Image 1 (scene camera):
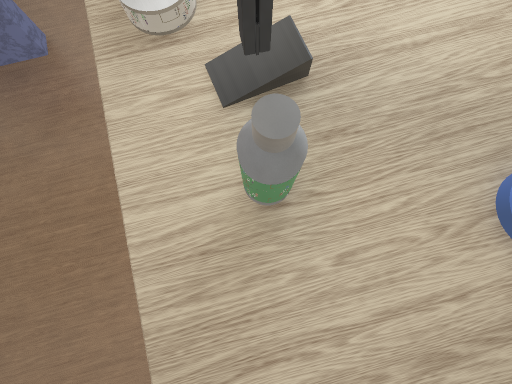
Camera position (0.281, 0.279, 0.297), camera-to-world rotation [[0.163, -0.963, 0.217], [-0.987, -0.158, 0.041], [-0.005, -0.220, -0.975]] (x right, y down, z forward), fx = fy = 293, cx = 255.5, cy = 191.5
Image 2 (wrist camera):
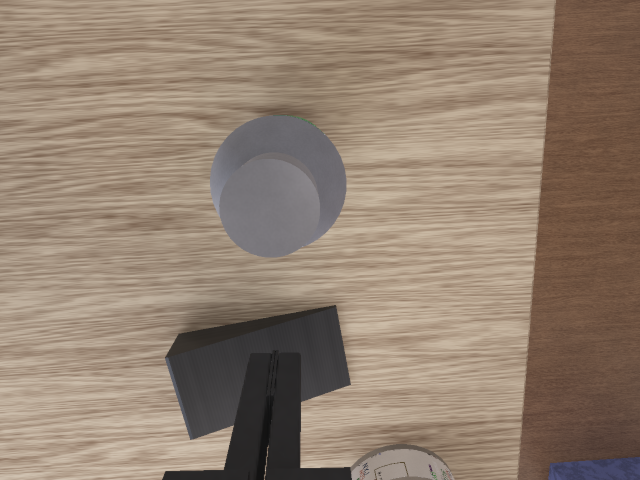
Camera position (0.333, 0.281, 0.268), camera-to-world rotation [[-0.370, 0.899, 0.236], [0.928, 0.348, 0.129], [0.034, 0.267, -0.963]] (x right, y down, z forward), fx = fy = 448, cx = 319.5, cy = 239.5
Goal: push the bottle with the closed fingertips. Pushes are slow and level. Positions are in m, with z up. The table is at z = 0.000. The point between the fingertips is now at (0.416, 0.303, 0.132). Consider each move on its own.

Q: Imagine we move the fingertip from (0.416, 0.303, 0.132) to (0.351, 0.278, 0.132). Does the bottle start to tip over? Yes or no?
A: Yes

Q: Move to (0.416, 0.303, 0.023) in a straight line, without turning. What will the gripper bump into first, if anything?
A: Nothing

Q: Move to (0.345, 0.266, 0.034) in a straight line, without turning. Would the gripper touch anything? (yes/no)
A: yes

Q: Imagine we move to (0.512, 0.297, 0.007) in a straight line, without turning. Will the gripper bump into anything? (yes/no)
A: yes

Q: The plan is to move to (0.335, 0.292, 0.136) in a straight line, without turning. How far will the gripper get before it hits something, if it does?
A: About 0.039 m
